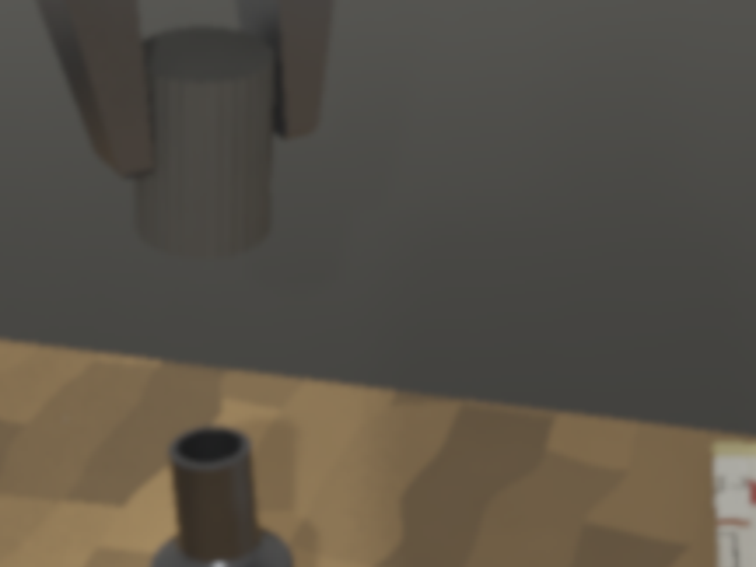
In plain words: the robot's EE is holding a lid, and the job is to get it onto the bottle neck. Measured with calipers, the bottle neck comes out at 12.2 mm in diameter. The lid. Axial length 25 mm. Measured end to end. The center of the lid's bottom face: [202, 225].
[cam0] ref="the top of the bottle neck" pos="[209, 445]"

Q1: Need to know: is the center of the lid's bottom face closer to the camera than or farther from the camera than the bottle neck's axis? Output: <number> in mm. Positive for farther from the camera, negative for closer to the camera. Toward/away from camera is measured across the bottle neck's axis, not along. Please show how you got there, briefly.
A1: Lower end at [202, 225], bottle neck at [209, 445]
Gap along the axis ≈ 38.0 mm
Pushed straight on, it lands at [225, 469]
Its miss has a component of 25.3 px closer to the camera
Scale that way ≈ 3.57 px/mm
Offset = 25.3 / 3.57 = 7.1 mm
Final answer: -7.1

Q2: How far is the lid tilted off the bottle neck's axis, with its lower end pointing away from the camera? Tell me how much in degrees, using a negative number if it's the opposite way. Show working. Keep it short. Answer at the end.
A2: Lower end at [202, 225]
20 mm back along its center line: [203, 91]
If it were straight, that would be at [189, 86]
The difference has a component of 4.8 px closer to the camera
At about 2.55 px/mm, that's 4.8 / 2.55 = 1.9 mm
Its back end leans asin(1.9 / 20) = 5° that way, so its lower end points farther from the camera
Final answer: 5

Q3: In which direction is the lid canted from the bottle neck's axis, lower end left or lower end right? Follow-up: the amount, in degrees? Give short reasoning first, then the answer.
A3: Lower end at [202, 225]
20 mm back along its center line: [203, 91]
If it were straight, that would be at [189, 86]
The difference has a component of 13.4 px right
At about 7.62 px/mm, that's 13.4 / 7.62 = 1.8 mm
Its back end leans asin(1.8 / 20) = 5° that way, so its lower end points left
Final answer: 5° left
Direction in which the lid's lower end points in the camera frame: [0.00, 0.90, 0.43]
